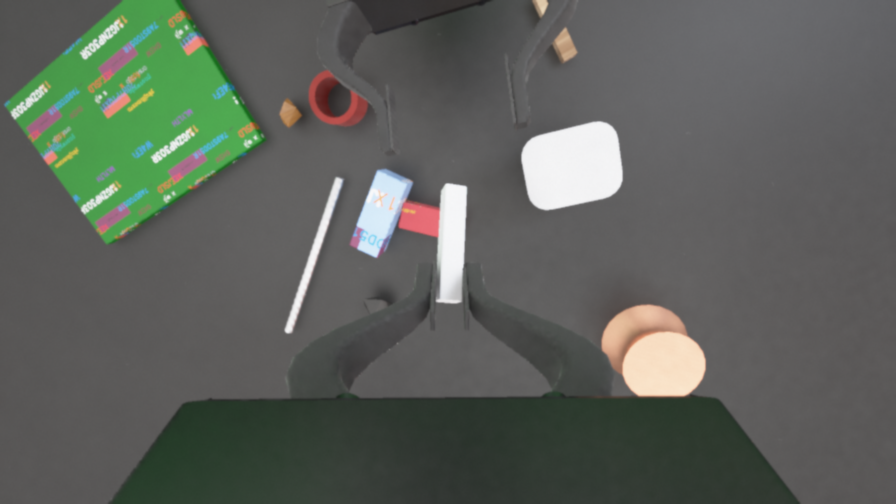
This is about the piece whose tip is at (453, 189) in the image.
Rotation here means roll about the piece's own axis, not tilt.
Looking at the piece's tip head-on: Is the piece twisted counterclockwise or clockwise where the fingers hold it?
Counterclockwise
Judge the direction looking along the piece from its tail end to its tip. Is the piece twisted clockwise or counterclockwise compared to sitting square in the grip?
Clockwise
